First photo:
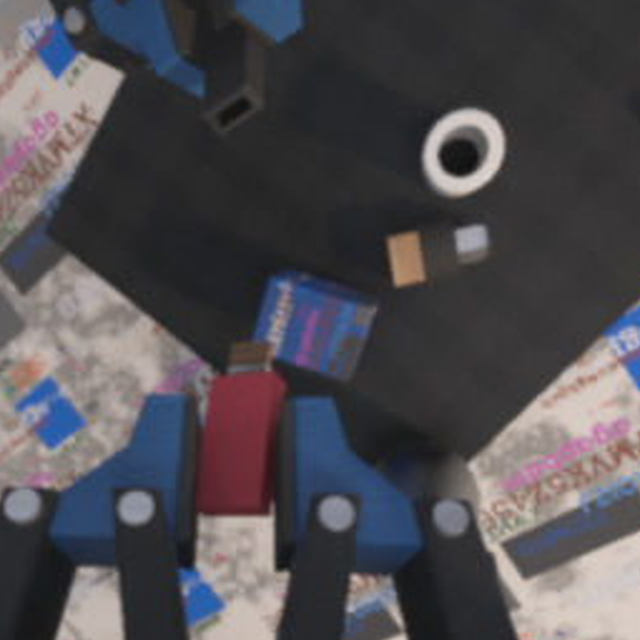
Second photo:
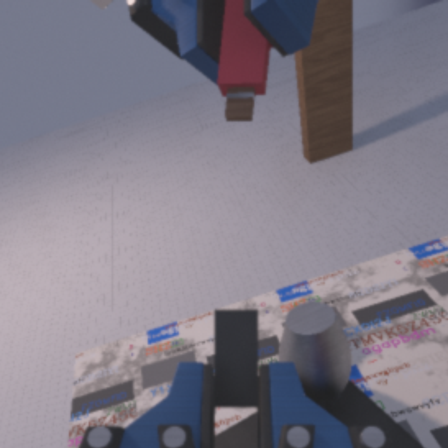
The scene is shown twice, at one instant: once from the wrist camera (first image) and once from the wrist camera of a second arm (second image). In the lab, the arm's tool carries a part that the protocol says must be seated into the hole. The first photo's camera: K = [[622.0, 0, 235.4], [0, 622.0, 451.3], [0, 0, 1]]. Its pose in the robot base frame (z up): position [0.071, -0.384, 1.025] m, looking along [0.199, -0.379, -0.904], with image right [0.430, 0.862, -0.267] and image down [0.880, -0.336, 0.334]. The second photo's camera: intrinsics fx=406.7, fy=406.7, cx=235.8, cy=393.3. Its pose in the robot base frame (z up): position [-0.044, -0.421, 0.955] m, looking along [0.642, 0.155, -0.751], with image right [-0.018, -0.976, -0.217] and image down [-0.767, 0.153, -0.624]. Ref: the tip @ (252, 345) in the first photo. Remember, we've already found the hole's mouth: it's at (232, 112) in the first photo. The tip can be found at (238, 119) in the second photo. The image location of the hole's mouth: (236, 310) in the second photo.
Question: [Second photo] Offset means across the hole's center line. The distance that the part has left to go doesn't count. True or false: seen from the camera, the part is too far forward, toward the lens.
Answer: False
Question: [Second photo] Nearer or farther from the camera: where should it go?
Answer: nearer
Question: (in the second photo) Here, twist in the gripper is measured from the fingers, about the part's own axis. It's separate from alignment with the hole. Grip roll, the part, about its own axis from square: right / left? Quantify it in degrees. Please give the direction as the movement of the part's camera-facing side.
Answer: Right, 25°
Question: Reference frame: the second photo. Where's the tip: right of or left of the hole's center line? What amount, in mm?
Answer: Right, 0.5 mm
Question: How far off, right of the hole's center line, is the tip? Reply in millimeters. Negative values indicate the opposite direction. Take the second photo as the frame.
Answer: +0.5
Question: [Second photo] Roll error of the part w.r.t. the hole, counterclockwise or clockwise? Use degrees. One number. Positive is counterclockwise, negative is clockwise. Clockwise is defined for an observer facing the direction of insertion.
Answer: -14
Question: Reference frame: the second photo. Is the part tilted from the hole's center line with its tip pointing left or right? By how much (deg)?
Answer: Left, 6°
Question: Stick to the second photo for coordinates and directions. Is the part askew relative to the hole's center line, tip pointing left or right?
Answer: Left
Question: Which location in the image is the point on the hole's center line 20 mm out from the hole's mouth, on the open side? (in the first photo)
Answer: (229, 186)
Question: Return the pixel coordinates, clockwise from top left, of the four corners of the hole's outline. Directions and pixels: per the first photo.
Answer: (211, 117), (243, 95), (253, 107), (221, 128)
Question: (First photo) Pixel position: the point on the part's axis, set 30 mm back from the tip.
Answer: (231, 511)
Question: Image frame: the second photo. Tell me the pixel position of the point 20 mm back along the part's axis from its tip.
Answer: (247, 35)
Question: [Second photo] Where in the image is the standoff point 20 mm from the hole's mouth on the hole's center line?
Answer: (236, 226)
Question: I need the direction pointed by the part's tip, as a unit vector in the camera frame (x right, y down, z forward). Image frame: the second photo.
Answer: [-0.11, 0.99, 0.10]
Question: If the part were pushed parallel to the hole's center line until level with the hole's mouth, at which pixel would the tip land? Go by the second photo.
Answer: (238, 313)
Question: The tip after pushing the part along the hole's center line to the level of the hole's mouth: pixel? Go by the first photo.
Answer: (256, 145)
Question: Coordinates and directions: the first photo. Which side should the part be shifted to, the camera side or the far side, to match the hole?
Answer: The camera side, 7.2 mm.
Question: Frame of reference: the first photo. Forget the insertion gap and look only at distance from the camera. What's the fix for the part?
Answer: Move it toward the camera.
